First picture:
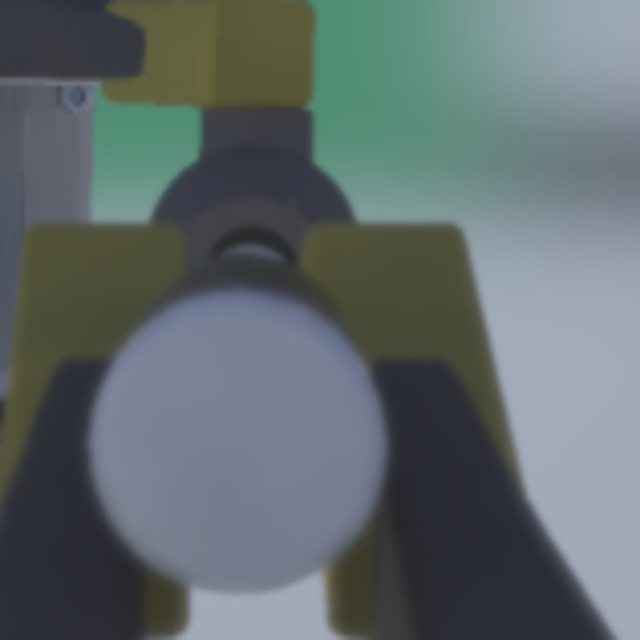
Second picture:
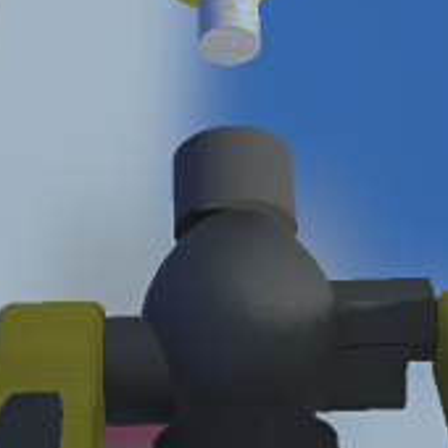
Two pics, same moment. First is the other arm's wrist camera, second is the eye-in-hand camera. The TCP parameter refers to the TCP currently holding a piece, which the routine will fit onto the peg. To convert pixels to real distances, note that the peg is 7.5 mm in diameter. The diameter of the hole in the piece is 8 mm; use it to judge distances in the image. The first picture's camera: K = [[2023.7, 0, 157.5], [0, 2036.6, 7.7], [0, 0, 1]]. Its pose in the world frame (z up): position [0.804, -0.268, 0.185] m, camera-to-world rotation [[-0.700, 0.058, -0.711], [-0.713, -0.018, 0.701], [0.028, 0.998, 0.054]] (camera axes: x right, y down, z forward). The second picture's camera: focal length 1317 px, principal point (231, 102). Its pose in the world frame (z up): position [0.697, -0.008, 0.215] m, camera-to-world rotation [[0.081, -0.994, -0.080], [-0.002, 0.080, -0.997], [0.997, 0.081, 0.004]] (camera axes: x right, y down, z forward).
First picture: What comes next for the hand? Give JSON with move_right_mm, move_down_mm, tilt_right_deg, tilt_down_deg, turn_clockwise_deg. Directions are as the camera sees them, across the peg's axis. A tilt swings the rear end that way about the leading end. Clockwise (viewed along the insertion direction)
{"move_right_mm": -0.1, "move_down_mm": 0.2, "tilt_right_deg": 0, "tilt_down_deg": 0, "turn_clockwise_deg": 0}
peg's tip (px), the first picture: (249, 295)
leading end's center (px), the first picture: (252, 273)
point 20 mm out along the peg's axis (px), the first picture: (251, 271)
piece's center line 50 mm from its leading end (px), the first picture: (254, 234)
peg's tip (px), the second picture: (229, 46)
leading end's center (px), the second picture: (232, 158)
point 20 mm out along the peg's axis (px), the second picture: (235, 185)
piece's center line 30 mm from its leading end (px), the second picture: (244, 407)
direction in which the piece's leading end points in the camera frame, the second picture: [-0.04, -0.80, 0.60]
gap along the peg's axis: 16.3 mm
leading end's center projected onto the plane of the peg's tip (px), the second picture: (227, 46)
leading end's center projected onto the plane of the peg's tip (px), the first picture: (250, 293)
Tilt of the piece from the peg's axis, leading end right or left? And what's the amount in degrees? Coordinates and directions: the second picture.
0°
